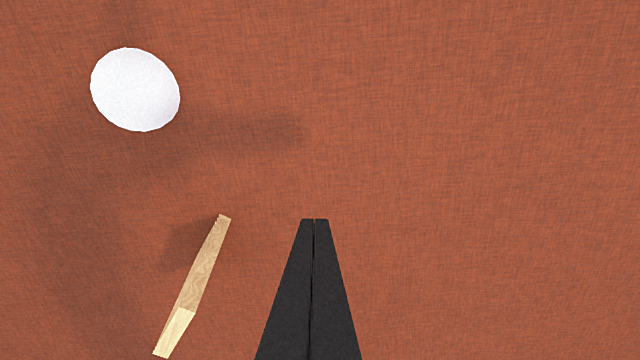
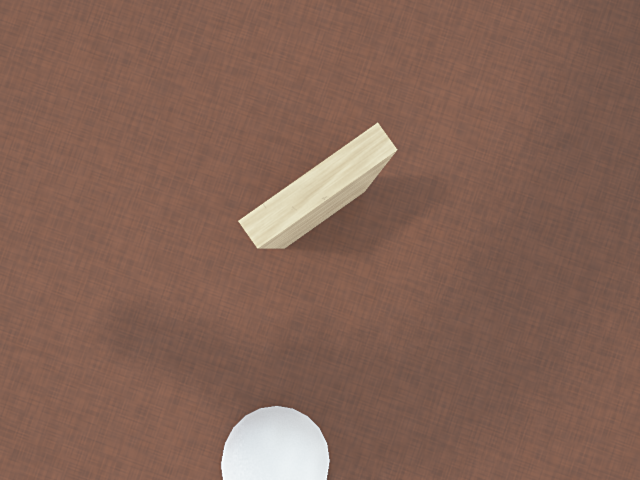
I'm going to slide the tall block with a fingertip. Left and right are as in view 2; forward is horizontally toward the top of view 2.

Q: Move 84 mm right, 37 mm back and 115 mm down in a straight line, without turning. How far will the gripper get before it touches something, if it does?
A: All the way
